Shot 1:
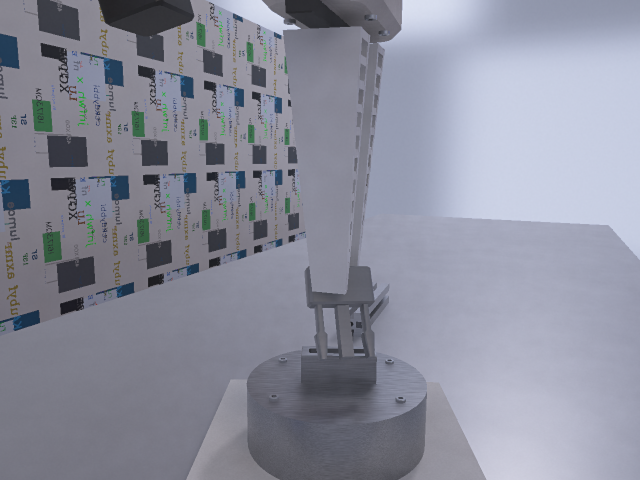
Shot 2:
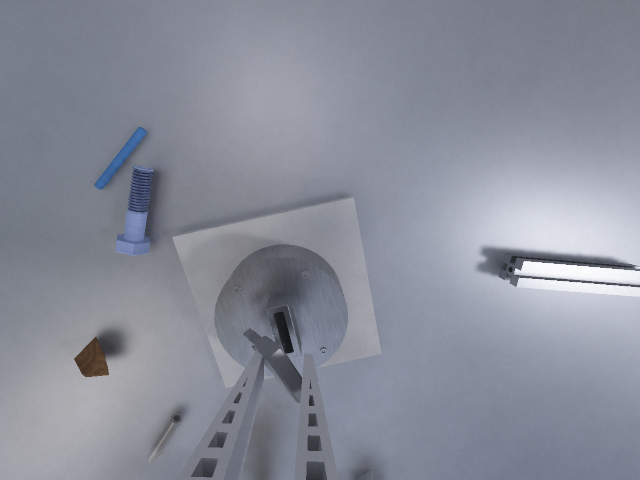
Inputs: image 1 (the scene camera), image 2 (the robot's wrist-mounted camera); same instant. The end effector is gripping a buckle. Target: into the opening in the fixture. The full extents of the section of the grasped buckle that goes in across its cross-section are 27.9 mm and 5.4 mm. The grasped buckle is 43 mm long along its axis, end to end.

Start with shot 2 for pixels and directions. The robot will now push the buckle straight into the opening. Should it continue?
No. Tilt the buckle's back end 26° left and 20° away from the camera, pivoting on its tip. Turn it 16° clockwise, as seen from its back end. Shift the buckle 14.0 mm right and 9.8 mm toward the camera. Then push it straight in.

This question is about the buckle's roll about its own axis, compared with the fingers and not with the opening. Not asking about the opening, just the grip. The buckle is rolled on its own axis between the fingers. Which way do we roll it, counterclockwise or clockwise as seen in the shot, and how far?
Clockwise, 36°

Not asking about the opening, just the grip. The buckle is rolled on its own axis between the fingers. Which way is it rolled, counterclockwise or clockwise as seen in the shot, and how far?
Counterclockwise, 36°
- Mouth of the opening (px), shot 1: (338, 350)
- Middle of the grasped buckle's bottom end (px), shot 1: (346, 358)
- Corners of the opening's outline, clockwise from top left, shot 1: (309, 348), (367, 349), (368, 353), (308, 352)
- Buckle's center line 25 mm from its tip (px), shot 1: (341, 305)
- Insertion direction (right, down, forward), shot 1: [-0.01, 0.99, 0.16]
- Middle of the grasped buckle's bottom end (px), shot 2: (257, 346)
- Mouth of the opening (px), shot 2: (283, 333)
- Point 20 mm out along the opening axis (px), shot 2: (281, 354)
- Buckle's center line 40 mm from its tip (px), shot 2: (287, 373)
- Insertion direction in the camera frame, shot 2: [-0.06, -0.25, 0.97]
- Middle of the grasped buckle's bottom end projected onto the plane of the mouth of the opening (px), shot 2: (258, 343)
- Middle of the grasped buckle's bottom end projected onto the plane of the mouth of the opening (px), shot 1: (346, 364)
